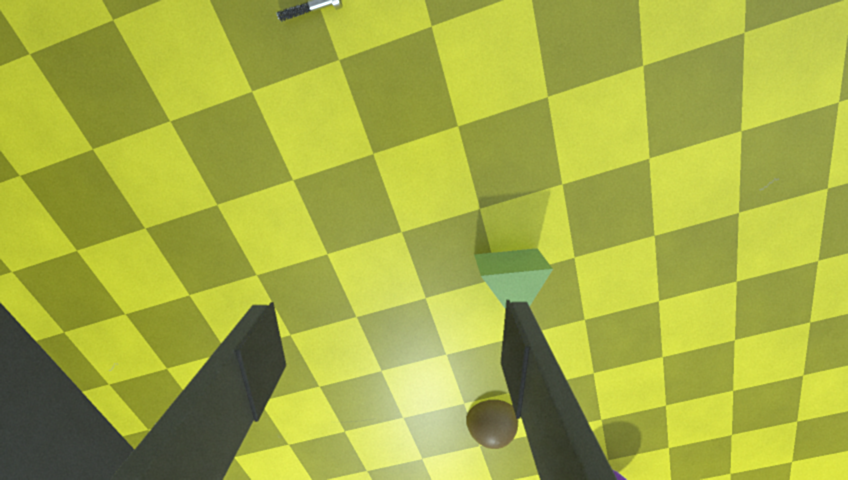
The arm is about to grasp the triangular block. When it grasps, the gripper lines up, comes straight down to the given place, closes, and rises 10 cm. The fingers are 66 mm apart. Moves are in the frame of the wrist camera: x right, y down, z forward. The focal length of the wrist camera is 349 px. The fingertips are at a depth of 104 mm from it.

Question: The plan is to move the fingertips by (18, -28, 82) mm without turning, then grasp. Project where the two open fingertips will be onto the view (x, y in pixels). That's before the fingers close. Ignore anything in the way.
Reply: (378, 239) and (502, 238)

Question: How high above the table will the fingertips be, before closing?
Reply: -1 mm

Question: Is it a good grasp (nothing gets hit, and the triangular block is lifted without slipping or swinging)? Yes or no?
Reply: No

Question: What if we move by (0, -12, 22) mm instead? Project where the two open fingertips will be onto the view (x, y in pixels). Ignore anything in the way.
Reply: (305, 285) and (487, 283)

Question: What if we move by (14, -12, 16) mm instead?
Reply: (340, 288) and (533, 286)
